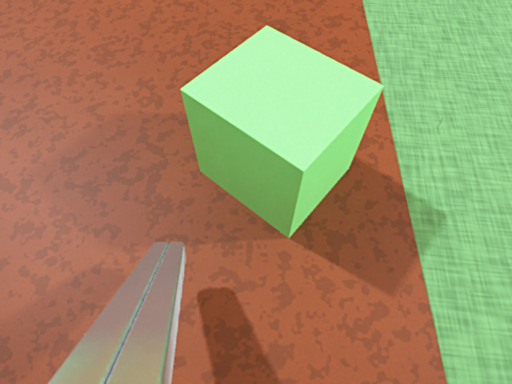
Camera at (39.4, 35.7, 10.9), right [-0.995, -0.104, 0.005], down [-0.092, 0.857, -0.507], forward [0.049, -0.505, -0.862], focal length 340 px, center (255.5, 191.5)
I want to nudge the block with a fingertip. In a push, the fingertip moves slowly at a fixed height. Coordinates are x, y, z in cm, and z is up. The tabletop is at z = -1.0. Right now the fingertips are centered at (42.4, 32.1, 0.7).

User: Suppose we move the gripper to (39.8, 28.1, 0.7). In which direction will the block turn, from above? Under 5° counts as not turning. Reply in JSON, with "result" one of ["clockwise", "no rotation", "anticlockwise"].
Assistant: {"result": "no rotation"}

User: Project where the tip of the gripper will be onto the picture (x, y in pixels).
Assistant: (265, 155)
